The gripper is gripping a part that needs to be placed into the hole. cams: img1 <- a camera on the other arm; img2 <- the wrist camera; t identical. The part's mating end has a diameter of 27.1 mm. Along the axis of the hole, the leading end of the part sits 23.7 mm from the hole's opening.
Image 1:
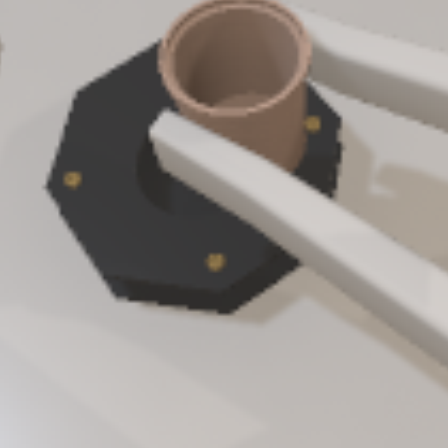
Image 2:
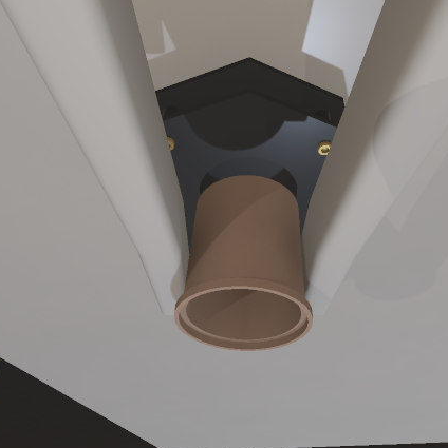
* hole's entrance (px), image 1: [195, 161]
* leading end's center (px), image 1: [248, 139]
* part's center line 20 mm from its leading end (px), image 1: [240, 89]
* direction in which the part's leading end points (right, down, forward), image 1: [0.03, 0.56, 0.83]
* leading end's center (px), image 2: [247, 212]
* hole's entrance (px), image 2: [248, 194]
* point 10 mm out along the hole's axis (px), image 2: [248, 218]
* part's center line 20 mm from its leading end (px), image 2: [244, 275]
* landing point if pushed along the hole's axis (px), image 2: [247, 150]
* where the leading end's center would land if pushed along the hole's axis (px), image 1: [258, 189]
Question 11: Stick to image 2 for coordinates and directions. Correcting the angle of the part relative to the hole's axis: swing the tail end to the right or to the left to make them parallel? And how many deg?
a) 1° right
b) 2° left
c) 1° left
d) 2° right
d
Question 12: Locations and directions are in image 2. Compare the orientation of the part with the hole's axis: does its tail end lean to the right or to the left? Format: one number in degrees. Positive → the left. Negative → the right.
2
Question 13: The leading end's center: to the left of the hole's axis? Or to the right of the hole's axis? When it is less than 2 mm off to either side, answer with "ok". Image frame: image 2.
ok
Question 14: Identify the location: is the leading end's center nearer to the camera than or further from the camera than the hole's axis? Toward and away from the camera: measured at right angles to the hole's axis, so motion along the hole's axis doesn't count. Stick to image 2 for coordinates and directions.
nearer
